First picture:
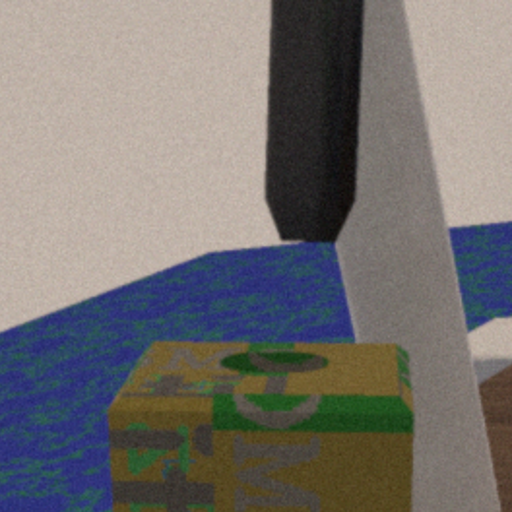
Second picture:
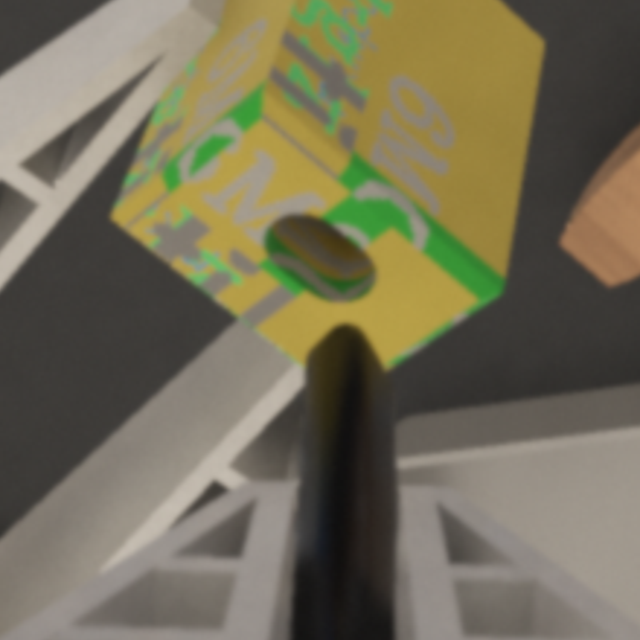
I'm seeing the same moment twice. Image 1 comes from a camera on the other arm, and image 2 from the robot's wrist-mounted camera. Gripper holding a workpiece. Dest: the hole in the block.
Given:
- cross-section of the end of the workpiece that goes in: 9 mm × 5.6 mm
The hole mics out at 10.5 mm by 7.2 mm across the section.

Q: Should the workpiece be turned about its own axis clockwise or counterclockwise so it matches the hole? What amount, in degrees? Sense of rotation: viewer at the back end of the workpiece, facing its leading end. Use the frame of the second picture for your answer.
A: Counterclockwise, 22 degrees

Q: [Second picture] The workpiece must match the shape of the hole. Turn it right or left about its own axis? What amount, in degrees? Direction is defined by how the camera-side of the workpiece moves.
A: Left, 22 degrees

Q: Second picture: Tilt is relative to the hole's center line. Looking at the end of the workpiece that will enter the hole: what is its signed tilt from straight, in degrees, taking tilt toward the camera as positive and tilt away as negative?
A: -8°

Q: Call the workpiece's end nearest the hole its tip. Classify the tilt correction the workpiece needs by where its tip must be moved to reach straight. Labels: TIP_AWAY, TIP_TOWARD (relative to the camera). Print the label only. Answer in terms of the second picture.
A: TIP_TOWARD

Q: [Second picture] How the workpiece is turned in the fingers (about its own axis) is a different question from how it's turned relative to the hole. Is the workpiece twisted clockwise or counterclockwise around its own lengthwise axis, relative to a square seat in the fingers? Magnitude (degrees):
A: Counterclockwise, 26 degrees

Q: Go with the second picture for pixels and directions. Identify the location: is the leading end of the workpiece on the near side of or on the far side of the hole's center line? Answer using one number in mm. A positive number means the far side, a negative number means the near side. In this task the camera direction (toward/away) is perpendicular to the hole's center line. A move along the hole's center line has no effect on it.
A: -1.3

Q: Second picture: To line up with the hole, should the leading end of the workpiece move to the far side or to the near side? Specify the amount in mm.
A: Far side, 1.3 mm

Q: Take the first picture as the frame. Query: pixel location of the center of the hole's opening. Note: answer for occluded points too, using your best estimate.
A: (274, 361)

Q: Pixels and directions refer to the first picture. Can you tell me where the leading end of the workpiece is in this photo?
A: (308, 242)

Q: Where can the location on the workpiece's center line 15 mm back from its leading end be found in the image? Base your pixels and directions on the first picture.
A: (314, 79)

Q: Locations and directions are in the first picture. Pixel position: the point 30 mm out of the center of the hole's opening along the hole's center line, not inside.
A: (271, 33)

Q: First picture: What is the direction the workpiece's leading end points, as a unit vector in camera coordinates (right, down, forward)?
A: [-0.03, 0.99, 0.16]

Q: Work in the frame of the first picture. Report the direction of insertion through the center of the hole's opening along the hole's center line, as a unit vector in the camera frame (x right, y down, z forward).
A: [0.01, 0.94, 0.33]

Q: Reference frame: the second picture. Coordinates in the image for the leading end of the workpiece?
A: (351, 350)

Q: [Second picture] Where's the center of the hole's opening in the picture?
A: (320, 258)

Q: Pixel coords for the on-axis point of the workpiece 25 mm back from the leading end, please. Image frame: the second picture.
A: (345, 568)

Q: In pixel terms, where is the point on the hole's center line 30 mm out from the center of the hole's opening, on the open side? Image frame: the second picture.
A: (245, 525)

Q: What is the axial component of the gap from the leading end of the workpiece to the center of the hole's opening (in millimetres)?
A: 10.9 mm

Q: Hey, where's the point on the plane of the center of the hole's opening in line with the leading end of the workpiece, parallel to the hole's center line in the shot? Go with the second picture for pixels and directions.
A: (373, 261)

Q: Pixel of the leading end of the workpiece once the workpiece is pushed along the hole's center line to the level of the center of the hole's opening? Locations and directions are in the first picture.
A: (308, 352)

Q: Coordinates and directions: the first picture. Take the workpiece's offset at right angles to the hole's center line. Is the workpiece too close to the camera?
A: No.

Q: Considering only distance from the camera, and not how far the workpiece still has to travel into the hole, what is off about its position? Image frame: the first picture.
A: It is too far from the camera

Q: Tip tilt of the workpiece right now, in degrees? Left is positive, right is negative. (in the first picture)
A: +2°
